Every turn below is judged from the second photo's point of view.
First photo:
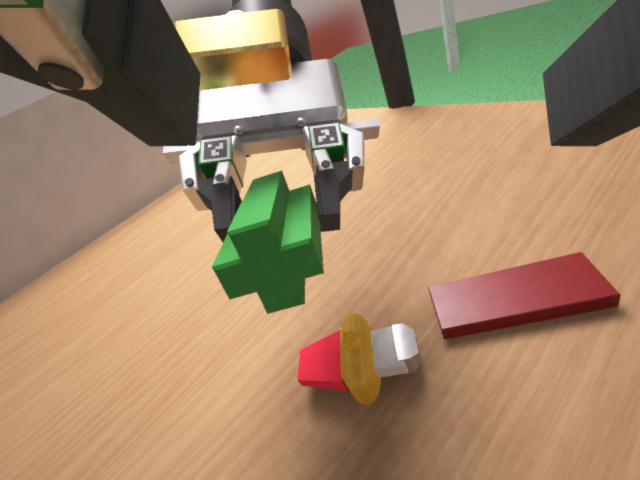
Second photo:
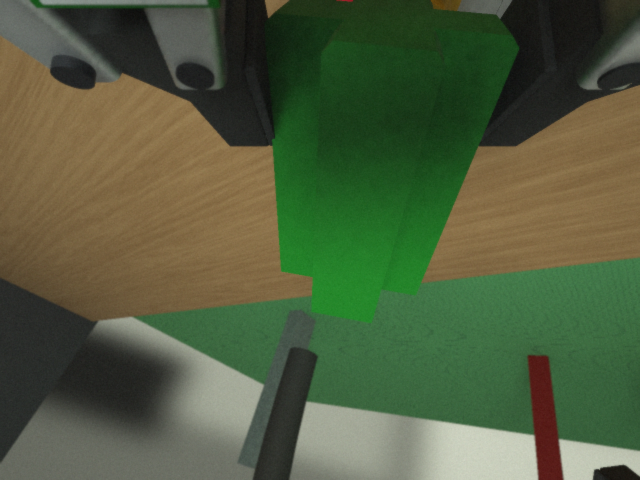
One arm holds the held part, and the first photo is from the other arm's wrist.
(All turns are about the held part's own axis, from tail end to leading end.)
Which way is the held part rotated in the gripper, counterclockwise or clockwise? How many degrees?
11° clockwise
